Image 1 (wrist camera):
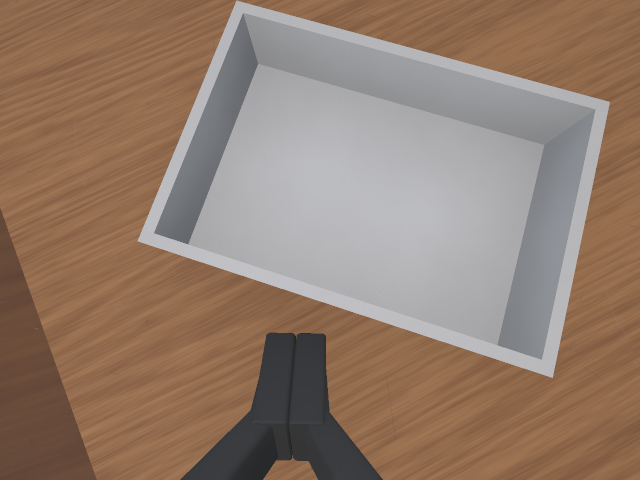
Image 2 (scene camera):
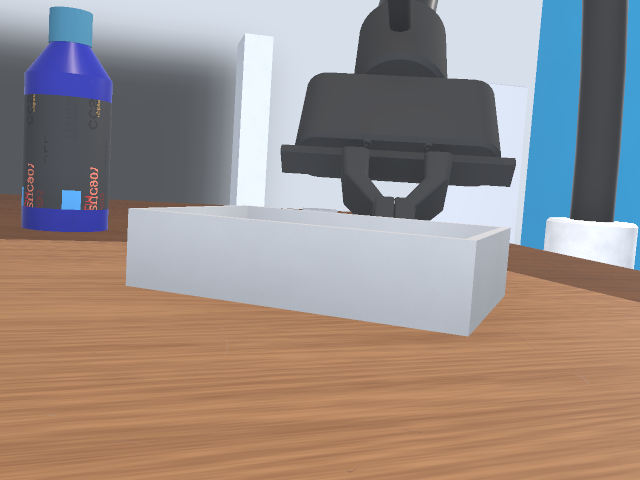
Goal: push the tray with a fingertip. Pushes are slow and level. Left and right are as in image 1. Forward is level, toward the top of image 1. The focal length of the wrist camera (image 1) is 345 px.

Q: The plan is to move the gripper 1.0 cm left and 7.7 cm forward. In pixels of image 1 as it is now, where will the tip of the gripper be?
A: (275, 149)

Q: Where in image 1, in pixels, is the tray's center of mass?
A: (370, 189)

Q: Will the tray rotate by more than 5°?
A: Yes.

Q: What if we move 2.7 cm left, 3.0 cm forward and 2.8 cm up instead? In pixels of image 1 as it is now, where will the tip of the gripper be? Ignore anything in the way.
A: (197, 264)

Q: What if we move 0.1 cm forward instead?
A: (297, 353)

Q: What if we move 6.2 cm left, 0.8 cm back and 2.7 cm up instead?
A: (67, 401)
